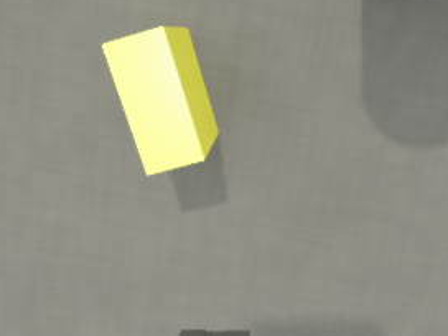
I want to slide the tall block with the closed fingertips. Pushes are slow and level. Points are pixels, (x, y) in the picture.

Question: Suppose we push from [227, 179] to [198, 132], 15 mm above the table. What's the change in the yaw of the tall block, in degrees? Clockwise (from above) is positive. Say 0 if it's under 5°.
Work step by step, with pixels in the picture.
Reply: In the picture, it goes mostly up.
The center of mass is at [169, 95]. Projected to the push's height, it's at [175, 91].
The push's line passes through the center of mass.
Pushing up, through the center of mass, slides it with almost no turn.
Answer: 0
